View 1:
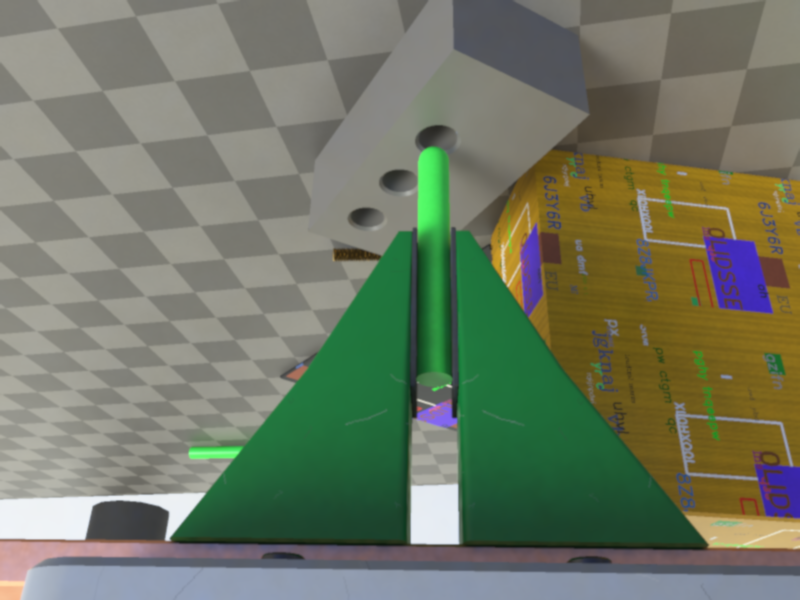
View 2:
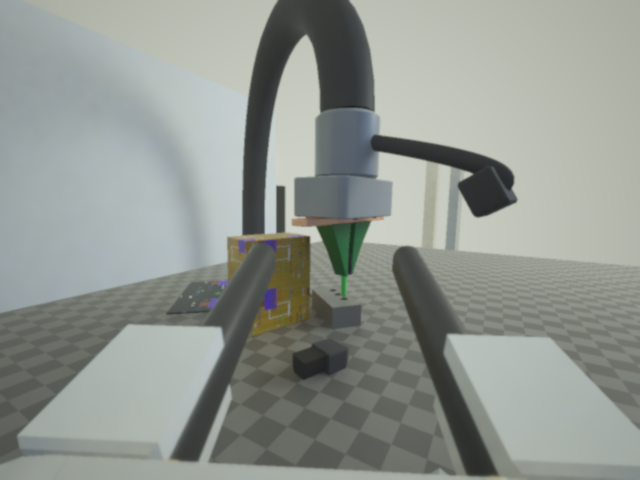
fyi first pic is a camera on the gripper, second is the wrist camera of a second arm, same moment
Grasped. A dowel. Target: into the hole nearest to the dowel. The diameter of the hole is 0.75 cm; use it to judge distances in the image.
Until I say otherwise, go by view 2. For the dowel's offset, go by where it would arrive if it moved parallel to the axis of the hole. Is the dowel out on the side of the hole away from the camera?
Yes

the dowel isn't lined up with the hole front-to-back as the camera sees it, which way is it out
back, away from the camera

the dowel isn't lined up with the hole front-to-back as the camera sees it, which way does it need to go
forward, toward the camera
